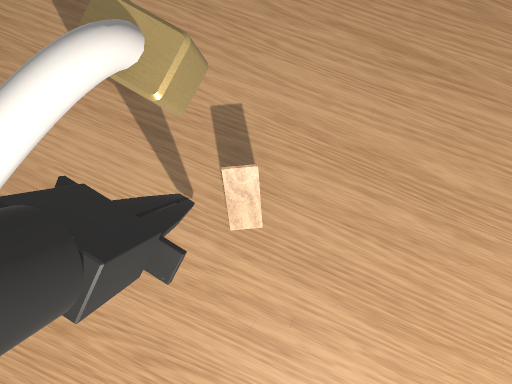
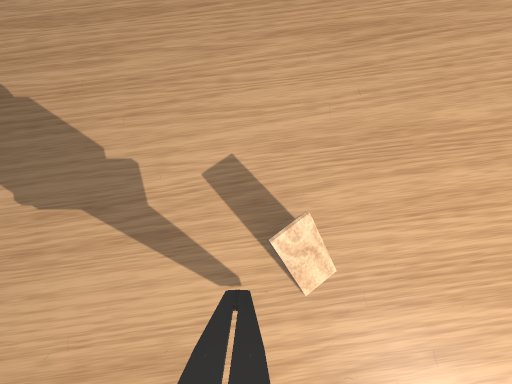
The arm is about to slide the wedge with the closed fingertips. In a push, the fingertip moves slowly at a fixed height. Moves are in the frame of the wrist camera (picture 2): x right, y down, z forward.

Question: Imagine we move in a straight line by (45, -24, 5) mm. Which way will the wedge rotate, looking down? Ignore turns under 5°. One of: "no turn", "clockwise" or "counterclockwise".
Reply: counterclockwise

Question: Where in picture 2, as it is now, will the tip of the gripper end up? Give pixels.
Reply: (295, 259)
